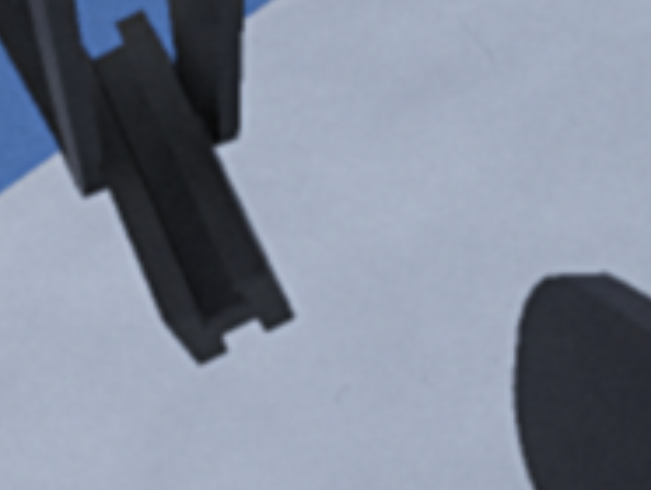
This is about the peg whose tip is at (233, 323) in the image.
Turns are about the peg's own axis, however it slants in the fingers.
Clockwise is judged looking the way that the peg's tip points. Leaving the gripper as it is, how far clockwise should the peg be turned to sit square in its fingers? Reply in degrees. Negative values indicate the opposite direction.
-15
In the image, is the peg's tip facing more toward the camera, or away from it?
Toward
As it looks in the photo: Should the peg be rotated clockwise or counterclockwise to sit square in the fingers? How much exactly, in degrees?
15° clockwise
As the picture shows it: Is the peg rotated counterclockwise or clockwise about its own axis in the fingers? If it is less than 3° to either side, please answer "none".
Counterclockwise
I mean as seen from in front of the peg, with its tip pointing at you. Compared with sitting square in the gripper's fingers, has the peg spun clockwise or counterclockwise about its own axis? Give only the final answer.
Counterclockwise
